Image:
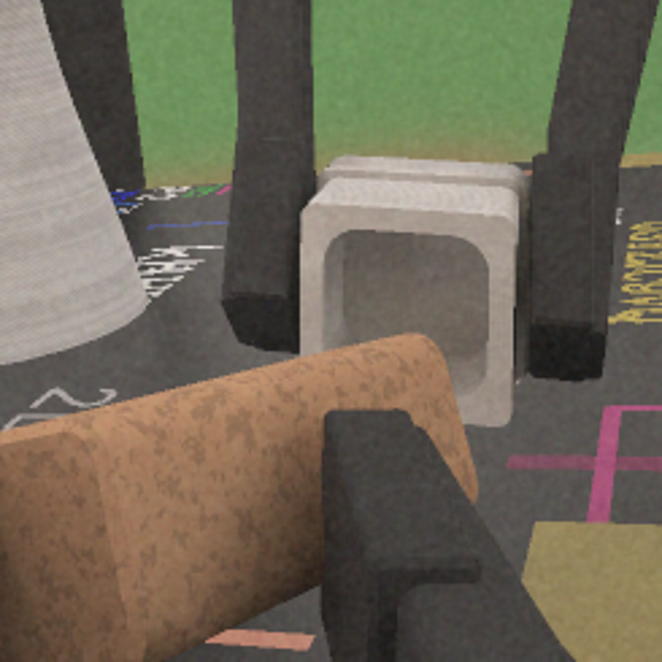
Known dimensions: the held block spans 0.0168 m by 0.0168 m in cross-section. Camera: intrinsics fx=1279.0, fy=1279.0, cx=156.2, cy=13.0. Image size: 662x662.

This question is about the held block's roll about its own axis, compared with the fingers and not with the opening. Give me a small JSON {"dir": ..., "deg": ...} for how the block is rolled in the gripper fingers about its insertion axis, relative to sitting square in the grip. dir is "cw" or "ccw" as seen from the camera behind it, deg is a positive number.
{"dir": "ccw", "deg": 16}

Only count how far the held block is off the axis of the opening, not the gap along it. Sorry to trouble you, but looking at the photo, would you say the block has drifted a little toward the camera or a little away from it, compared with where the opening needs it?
away

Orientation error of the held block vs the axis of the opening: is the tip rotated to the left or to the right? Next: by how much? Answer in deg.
right, 25°

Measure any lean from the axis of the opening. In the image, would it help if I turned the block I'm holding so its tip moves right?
No

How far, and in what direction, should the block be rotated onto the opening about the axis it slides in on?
21 degrees clockwise

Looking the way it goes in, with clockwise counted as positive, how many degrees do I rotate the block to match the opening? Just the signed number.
+21

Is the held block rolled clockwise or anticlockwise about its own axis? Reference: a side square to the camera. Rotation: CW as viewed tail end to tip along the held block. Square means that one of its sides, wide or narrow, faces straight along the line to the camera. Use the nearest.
clockwise
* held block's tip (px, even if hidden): (389, 429)
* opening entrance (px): (404, 313)
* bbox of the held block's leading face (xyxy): [307, 335, 481, 519]
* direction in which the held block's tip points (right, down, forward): [0.66, 0.06, 0.75]
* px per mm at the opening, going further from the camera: 8.4
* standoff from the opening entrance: 24.4 mm
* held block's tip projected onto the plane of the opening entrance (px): (415, 351)
